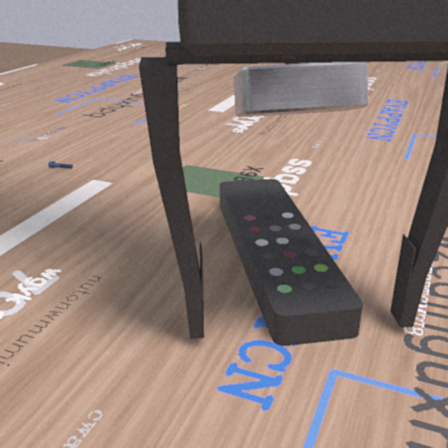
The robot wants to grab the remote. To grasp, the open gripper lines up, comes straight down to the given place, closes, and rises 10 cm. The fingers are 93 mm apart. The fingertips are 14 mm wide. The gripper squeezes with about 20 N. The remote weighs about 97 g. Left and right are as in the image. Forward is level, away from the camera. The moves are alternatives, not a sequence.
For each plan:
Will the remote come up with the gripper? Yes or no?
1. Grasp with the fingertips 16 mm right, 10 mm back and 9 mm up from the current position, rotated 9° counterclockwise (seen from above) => No
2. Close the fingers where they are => Yes
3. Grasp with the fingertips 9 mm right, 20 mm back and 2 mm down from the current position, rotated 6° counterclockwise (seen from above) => No
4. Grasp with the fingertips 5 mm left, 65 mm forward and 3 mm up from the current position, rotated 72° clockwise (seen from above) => No
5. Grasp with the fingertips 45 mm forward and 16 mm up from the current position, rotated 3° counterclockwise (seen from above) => No
